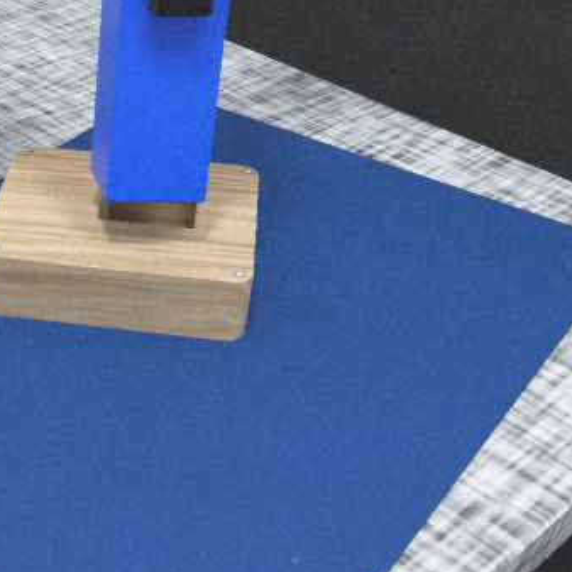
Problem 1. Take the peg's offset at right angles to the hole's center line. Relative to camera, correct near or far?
Far
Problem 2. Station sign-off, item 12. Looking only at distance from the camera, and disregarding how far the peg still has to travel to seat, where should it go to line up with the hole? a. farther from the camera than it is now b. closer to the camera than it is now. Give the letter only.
a
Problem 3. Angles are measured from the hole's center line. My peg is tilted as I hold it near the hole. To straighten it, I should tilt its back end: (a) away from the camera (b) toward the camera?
b
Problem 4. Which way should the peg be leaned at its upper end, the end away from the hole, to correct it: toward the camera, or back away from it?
Toward the camera
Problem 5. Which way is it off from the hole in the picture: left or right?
Left
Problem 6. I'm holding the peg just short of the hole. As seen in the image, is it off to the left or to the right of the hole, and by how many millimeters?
To the left, 2 mm
